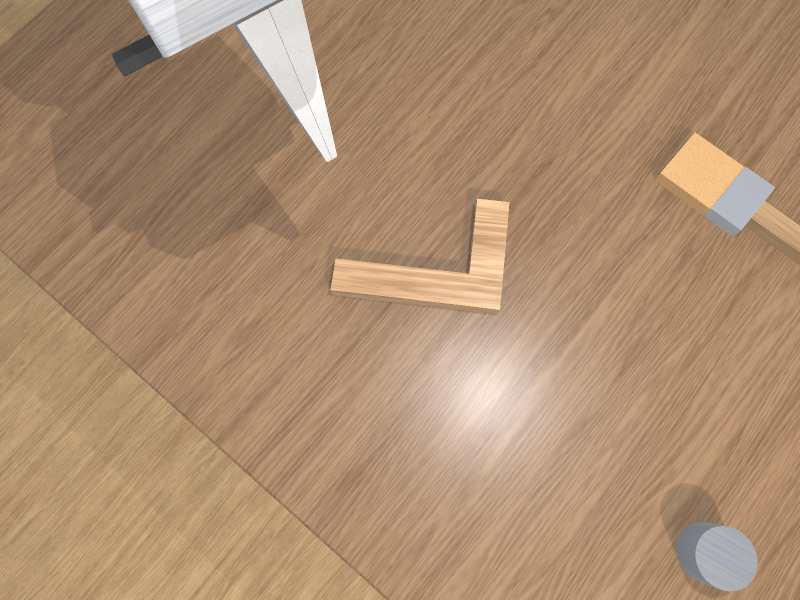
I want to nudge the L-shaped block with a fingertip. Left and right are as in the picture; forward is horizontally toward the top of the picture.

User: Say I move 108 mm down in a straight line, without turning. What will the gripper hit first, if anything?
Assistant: Nothing
